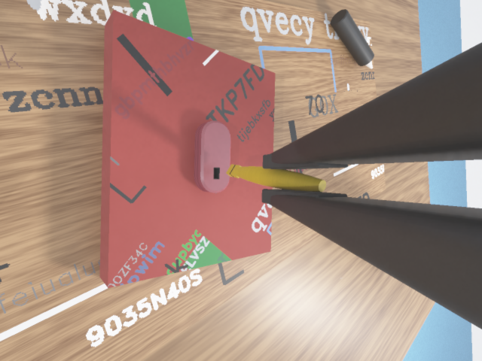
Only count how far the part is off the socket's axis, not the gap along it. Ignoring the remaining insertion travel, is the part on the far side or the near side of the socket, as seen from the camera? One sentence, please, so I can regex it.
It is on the far side.
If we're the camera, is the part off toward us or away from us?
away from us
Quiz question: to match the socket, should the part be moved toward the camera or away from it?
Toward it
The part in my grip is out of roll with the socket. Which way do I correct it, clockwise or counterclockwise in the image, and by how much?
Counterclockwise, by 31°.
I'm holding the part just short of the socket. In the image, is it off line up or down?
up
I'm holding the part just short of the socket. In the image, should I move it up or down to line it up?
down
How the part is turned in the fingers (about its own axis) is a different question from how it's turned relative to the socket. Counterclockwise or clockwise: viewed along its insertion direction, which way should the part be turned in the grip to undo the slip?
It should be turned counterclockwise in the grip.
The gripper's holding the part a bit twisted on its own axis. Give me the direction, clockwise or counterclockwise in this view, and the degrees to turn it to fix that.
Counterclockwise, 31°
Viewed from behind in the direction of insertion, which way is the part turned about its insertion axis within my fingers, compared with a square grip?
Clockwise
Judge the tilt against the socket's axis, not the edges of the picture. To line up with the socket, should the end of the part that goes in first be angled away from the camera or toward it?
toward
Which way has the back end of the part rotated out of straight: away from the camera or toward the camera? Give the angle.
Toward the camera, 5°
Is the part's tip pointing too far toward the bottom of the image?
No
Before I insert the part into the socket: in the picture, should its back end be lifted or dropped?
Lifted
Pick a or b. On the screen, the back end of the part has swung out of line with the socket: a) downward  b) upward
a
